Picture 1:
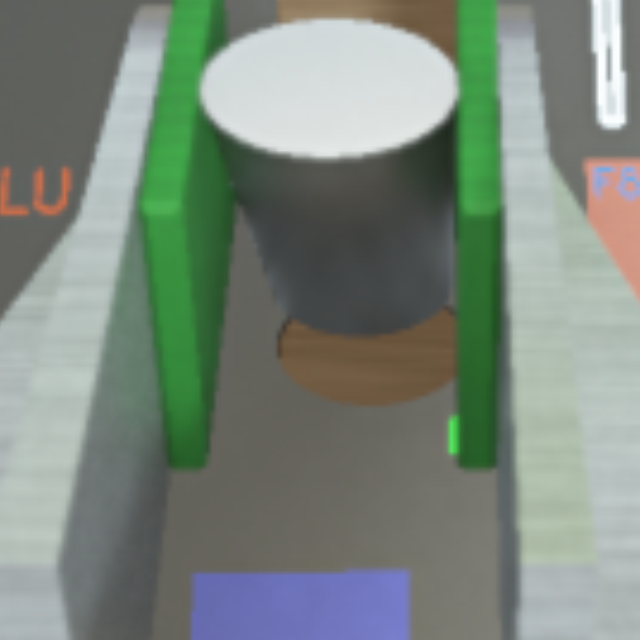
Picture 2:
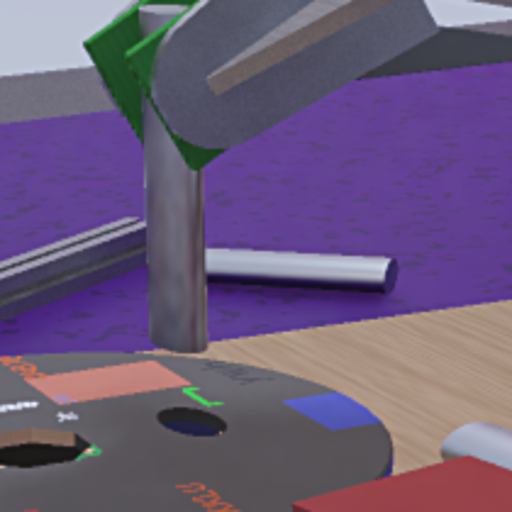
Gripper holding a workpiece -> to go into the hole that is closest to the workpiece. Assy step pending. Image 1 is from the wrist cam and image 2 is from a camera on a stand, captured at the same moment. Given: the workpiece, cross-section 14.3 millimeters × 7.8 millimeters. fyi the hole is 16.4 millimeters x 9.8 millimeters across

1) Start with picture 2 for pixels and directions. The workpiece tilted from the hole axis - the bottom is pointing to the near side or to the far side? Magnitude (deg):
0.0°

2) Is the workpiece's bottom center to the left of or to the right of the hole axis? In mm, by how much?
1.7 mm left

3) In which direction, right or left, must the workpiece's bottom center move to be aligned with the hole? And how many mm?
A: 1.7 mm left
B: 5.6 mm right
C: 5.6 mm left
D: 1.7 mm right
D

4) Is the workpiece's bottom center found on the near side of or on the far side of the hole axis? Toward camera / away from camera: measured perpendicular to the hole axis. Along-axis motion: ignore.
near side

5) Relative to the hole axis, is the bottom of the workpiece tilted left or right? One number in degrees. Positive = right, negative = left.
0.0
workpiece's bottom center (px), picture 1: [362, 285]
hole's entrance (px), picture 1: [373, 344]
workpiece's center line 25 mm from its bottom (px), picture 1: [349, 208]
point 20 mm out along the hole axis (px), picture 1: [365, 296]
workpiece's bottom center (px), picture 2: [178, 342]
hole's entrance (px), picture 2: [191, 421]
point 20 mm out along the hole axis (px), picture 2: [188, 300]
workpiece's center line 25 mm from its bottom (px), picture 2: [173, 187]
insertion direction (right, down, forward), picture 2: [0.04, 0.98, 0.18]
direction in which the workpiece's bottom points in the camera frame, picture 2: [0.04, 0.98, 0.18]
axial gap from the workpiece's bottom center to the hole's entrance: 13.5 mm
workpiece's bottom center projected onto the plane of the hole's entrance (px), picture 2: [180, 424]
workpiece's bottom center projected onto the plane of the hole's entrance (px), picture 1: [367, 318]

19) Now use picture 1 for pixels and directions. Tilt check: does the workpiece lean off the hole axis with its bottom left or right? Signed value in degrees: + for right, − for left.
0.0

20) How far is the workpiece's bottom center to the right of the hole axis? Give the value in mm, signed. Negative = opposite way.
-0.6
